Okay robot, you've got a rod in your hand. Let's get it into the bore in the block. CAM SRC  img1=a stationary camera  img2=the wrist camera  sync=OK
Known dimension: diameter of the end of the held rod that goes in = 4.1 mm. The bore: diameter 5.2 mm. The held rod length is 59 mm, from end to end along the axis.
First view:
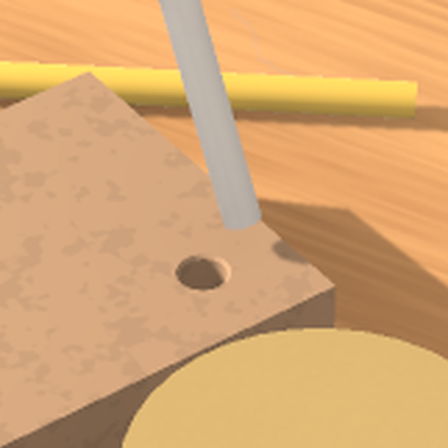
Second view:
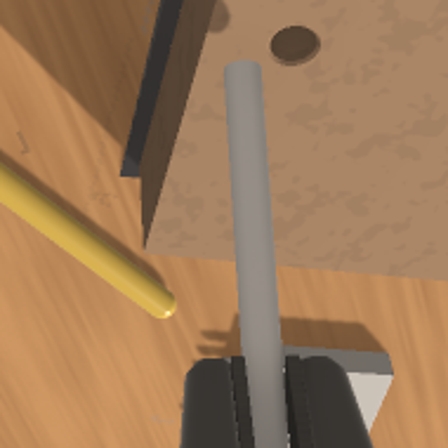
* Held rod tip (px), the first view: [242, 220]
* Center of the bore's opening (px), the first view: [203, 272]
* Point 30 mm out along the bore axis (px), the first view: [200, 40]
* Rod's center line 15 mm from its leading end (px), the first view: [206, 94]
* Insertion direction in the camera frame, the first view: [0.09, 0.66, 0.75]
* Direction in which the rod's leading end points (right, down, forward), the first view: [0.32, 0.80, 0.51]
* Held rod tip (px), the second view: [242, 68]
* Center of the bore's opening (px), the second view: [293, 45]
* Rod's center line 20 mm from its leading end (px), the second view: [254, 241]
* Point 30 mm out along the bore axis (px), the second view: [324, 254]
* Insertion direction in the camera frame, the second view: [-0.01, -0.77, 0.64]
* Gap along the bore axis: 3.5 mm
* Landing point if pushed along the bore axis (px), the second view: [239, 47]
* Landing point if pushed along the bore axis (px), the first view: [242, 246]

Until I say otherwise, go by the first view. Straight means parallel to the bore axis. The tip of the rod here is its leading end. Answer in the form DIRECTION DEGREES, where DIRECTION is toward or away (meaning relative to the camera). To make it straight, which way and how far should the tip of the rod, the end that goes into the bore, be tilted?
away 14

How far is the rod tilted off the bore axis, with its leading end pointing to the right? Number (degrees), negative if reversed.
+15

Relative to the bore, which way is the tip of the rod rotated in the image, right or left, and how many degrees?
Right, 15 degrees

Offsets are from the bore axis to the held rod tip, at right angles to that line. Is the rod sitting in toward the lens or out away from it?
out

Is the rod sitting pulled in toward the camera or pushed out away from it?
Pushed out away from the camera, 4.2 mm.
